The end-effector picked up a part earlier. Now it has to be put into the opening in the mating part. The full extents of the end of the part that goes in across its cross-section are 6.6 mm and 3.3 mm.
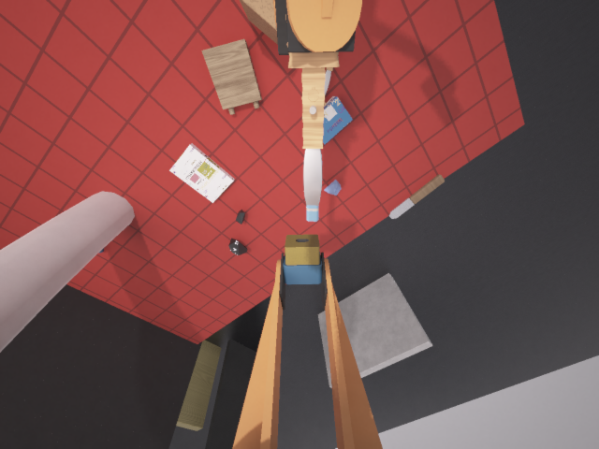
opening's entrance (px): (302, 240)
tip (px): (312, 219)
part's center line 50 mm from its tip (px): (313, 121)
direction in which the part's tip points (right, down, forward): [0.02, 0.81, 0.58]
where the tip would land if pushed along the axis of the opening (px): (312, 240)
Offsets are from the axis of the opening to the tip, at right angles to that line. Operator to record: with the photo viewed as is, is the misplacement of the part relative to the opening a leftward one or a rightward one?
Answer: Rightward
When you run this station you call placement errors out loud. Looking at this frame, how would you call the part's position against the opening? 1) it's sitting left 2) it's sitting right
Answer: 2
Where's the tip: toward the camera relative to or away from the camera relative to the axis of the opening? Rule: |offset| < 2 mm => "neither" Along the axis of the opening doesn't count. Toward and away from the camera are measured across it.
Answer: neither
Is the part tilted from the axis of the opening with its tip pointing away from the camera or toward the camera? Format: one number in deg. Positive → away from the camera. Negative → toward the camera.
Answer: +13
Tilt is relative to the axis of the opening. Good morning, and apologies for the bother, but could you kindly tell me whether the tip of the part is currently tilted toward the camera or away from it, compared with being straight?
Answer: Away
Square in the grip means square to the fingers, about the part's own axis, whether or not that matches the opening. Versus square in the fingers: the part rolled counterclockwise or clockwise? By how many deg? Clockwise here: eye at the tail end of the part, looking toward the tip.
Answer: Unclear from this view: somewhere between 55 degrees clockwise and 15 degrees clockwise. I'd look again from closer, or from another side.
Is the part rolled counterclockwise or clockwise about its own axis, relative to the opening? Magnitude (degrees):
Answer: Can't tell exactly from this view: somewhere between 10 degrees clockwise and 29 degrees counterclockwise. A closer look or another angle would help.
